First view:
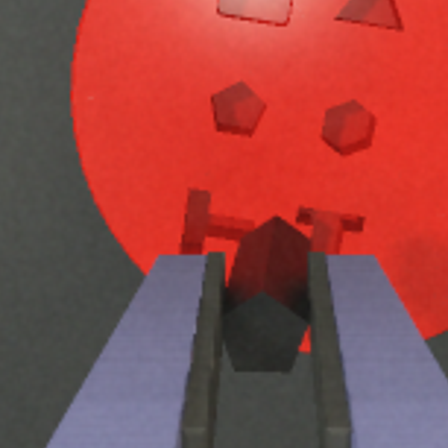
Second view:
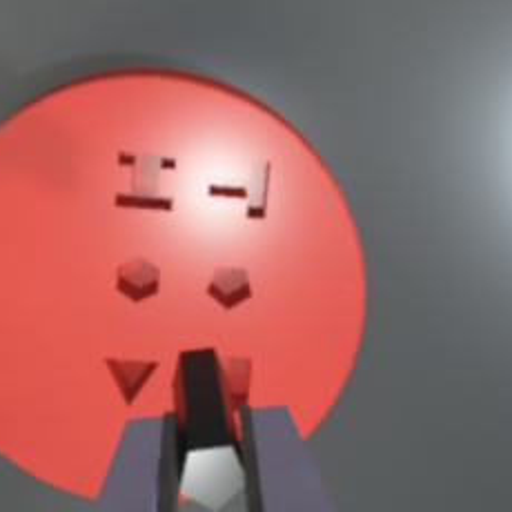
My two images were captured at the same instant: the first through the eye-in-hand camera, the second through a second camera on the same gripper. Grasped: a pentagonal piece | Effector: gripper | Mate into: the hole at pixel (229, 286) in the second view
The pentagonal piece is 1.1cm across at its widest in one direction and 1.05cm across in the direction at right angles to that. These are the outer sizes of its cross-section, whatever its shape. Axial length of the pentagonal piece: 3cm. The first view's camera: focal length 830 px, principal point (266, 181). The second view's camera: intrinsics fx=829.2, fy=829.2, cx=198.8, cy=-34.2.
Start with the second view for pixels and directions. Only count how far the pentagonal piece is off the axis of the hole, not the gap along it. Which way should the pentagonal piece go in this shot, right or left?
It should go right.
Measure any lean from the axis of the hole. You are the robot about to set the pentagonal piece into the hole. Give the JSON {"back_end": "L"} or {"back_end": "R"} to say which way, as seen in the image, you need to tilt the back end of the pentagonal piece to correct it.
{"back_end": "L"}
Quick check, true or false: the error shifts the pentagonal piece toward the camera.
True
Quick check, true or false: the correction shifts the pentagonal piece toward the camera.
False
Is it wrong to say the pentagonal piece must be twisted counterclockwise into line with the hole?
Yes
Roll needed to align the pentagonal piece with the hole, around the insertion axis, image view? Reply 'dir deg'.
cw 10
